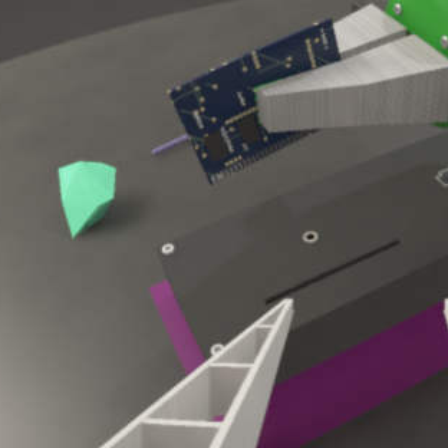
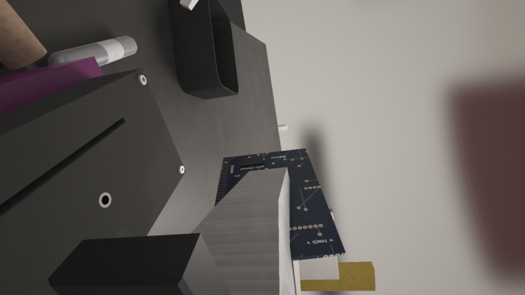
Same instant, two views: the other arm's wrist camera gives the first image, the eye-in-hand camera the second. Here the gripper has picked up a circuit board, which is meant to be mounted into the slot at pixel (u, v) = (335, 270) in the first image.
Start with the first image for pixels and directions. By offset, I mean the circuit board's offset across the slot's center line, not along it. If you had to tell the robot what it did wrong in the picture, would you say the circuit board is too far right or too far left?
I'd say it's too far left.
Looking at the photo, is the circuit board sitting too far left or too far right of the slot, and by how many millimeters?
Too far left, 16.4 mm
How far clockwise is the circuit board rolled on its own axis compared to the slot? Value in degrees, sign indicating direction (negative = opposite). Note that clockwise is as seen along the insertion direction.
1
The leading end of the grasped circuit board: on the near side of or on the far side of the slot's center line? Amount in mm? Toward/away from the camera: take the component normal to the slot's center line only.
far side, 27.4 mm
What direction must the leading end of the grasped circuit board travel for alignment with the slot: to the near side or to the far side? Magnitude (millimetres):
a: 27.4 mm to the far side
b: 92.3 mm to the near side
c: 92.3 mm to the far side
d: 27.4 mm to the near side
d
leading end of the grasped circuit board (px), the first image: (282, 147)
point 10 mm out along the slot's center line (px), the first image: (334, 254)
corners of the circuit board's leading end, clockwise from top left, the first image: (212, 182), (349, 113), (351, 115), (213, 184)
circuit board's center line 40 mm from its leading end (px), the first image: (255, 64)
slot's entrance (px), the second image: (75, 155)
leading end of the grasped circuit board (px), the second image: (216, 199)
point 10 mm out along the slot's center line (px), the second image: (97, 152)
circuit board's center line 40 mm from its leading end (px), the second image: (308, 188)
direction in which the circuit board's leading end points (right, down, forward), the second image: [-0.99, 0.12, 0.02]
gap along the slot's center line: 47.8 mm
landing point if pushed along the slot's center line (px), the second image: (119, 206)
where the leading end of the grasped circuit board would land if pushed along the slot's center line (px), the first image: (294, 229)
